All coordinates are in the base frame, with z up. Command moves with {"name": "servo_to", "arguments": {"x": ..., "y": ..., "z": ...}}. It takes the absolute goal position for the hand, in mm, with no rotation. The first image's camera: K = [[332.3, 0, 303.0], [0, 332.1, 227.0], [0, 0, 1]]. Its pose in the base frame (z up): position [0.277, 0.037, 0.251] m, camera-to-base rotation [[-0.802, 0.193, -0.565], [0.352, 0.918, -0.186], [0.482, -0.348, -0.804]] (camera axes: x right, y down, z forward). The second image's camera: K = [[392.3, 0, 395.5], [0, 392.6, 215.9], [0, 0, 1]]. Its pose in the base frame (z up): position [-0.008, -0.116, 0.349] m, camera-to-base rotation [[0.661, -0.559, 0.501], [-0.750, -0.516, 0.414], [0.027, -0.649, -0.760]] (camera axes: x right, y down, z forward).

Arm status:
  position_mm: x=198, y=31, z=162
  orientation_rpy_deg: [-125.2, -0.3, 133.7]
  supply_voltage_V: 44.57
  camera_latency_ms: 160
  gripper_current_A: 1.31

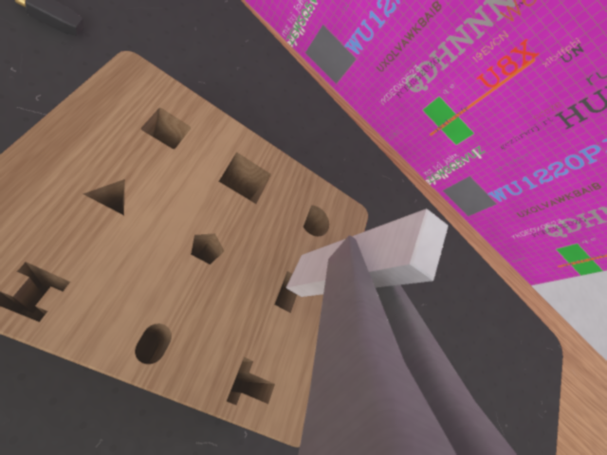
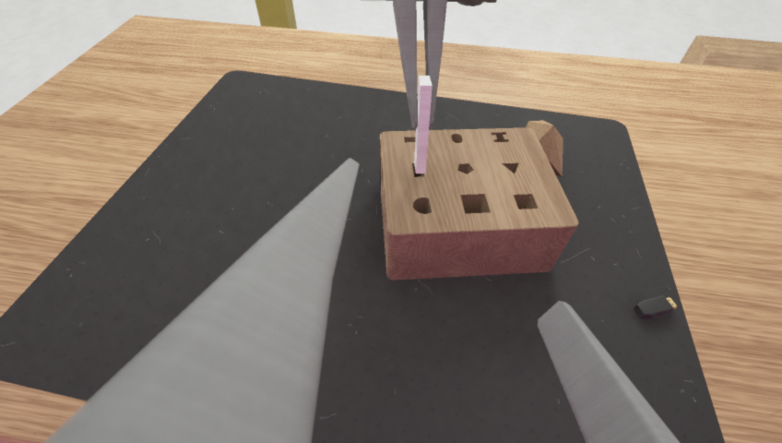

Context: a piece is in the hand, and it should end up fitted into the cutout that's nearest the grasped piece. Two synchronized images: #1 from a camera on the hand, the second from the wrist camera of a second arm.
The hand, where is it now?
x=198, y=31, z=162
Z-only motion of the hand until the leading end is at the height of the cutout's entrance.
{"name": "servo_to", "arguments": {"x": 198, "y": 31, "z": 154}}
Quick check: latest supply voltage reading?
44.57 V
